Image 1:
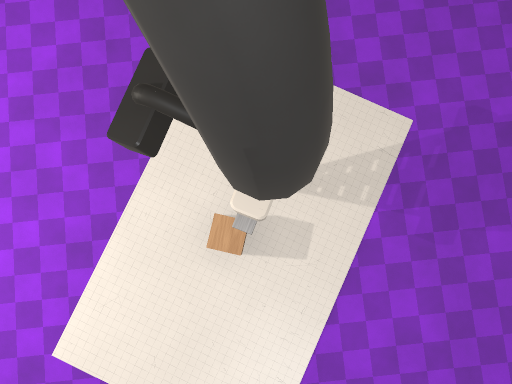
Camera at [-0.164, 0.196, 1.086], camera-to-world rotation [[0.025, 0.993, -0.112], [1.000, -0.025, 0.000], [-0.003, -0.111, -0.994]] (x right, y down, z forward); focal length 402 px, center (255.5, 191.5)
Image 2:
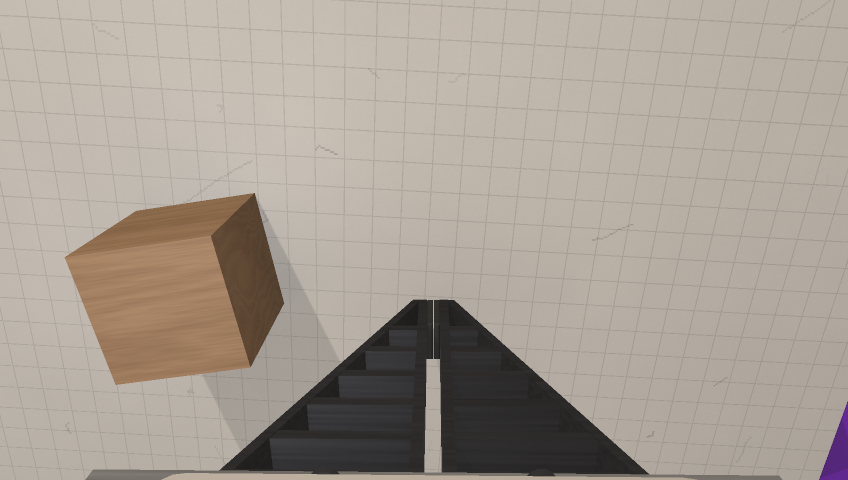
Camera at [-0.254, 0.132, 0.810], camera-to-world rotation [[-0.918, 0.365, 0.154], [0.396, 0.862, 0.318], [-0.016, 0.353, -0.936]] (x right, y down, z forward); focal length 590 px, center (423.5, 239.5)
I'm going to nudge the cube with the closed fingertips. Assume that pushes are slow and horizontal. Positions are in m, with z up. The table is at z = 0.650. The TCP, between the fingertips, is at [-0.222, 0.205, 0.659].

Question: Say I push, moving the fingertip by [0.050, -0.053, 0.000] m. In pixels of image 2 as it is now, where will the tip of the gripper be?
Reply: [188, 219]

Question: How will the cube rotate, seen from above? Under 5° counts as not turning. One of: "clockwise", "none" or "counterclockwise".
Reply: counterclockwise
